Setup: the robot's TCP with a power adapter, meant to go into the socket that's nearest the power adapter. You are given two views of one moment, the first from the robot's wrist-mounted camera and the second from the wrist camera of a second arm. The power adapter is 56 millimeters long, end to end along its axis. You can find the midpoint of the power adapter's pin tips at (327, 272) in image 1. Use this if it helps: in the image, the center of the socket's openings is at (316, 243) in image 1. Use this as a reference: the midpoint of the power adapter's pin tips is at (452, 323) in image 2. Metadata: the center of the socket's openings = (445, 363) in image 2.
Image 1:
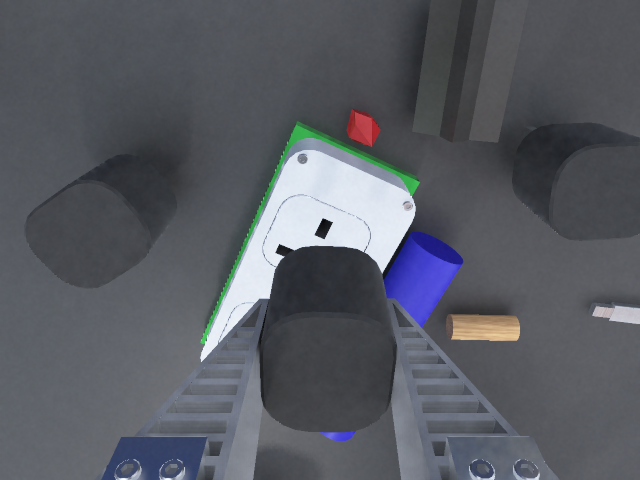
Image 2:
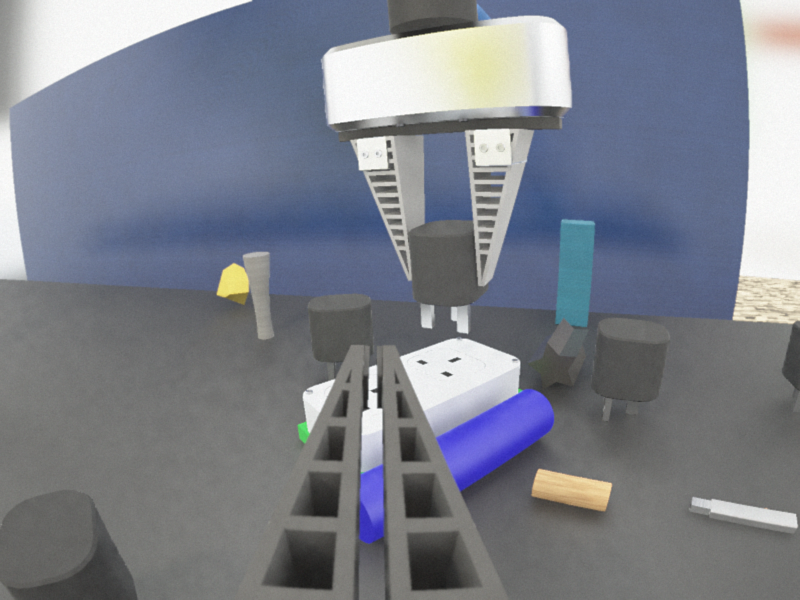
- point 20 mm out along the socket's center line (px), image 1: (316, 264)
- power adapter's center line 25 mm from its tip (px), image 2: (450, 281)
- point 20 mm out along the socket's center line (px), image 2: (445, 332)
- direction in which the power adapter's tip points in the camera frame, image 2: [0.07, 0.94, 0.33]
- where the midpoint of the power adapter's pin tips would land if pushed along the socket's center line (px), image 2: (452, 364)
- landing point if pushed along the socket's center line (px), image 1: (326, 243)

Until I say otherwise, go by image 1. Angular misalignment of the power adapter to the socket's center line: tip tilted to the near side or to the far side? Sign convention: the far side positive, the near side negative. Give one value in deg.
-3

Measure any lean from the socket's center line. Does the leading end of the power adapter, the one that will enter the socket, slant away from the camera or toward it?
toward

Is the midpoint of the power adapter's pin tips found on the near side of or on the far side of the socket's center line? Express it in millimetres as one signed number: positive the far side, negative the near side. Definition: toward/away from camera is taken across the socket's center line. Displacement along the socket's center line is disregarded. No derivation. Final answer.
0.3

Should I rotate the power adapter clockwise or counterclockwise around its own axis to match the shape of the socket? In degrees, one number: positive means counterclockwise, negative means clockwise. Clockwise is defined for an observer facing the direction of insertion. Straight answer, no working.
-23

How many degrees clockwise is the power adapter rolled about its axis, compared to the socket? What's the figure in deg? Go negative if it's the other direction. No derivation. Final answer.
-23
